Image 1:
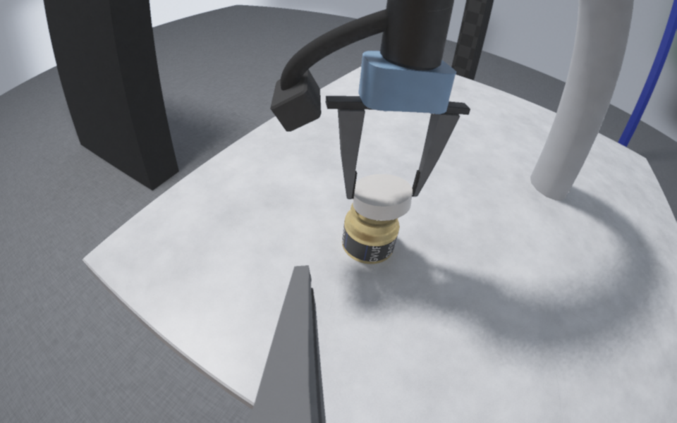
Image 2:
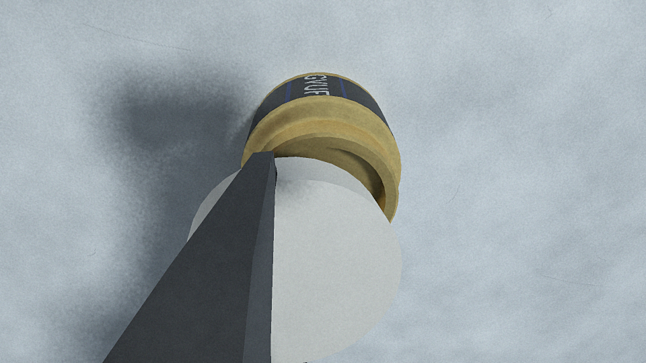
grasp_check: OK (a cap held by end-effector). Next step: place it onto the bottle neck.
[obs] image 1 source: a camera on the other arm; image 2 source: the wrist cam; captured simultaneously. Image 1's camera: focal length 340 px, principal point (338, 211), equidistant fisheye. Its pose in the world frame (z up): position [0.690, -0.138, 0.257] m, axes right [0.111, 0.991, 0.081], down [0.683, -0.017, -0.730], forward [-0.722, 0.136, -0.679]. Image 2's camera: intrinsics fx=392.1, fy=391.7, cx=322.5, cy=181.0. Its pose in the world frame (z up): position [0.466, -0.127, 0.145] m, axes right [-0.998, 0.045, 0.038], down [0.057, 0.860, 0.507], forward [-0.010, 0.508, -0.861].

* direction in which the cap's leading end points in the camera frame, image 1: [0.05, 0.81, 0.59]
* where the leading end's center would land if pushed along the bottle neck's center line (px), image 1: (378, 217)
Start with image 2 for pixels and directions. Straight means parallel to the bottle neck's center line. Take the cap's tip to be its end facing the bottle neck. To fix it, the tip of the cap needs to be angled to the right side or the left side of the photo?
It needs to be angled to the right side.
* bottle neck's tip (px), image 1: (375, 209)
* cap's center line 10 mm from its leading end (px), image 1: (382, 193)
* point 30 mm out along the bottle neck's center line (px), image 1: (380, 184)
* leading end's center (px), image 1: (382, 202)
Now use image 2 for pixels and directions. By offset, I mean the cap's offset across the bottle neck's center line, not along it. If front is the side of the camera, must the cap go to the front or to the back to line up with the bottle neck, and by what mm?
To the front, 2.3 mm.
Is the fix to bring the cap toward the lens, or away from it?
Toward the lens, 2.3 mm.
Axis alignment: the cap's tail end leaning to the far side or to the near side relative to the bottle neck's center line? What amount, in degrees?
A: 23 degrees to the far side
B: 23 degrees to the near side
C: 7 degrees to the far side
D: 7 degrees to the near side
D
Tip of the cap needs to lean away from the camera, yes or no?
No
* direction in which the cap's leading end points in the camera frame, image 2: [-0.16, -0.39, 0.91]
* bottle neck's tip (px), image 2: (323, 203)
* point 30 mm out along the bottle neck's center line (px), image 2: (328, 274)
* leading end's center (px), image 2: (290, 248)
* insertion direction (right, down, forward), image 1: [-0.08, 0.73, 0.68]
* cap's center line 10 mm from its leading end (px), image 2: (293, 270)
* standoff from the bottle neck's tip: 17.4 mm
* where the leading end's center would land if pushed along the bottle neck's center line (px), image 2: (292, 210)
